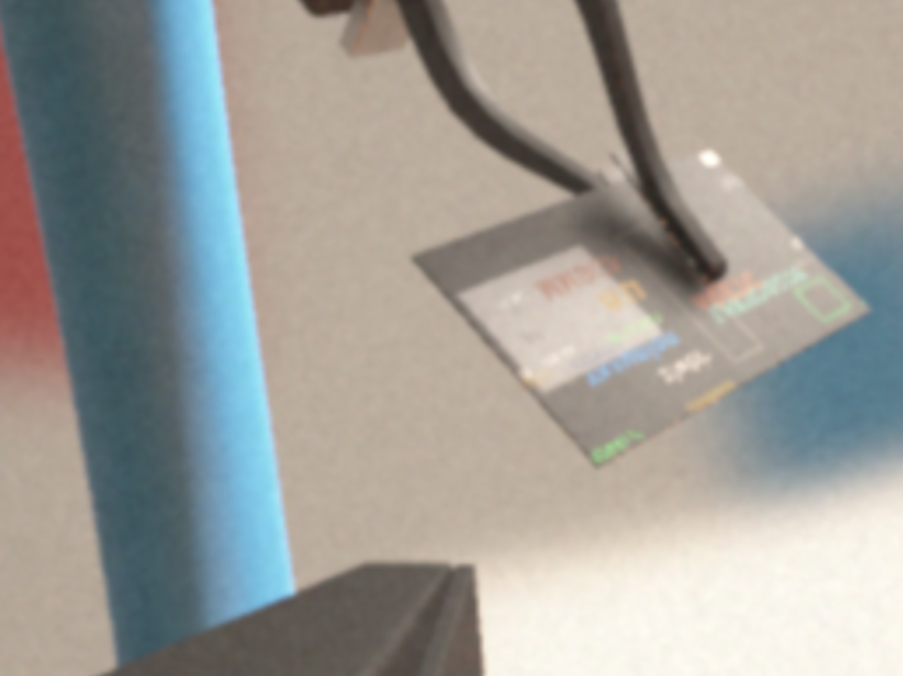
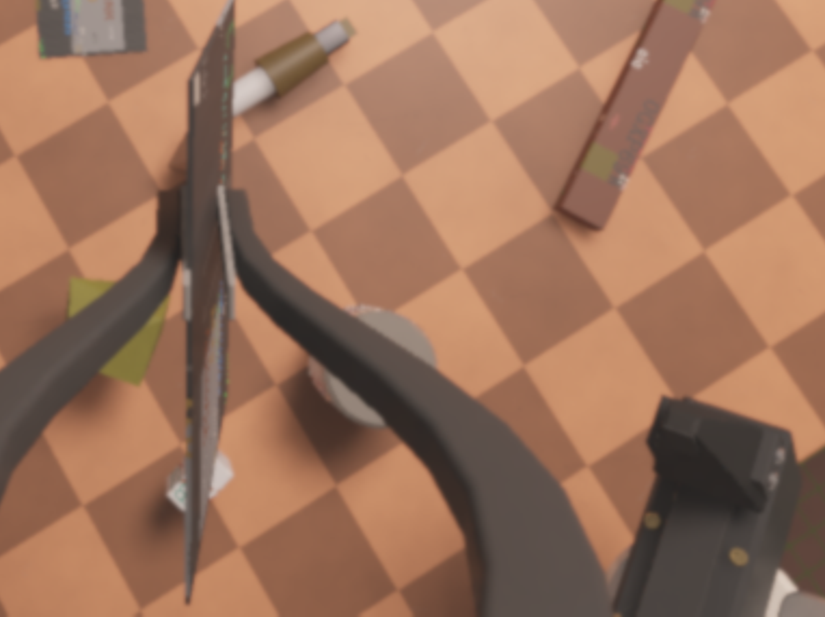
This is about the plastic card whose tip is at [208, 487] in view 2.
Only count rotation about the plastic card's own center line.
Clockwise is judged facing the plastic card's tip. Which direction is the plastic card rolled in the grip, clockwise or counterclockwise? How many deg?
Counterclockwise, 9°
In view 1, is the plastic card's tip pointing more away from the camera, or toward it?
Toward
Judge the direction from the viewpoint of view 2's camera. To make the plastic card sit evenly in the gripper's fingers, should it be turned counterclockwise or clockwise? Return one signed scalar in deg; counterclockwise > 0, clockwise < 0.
+9
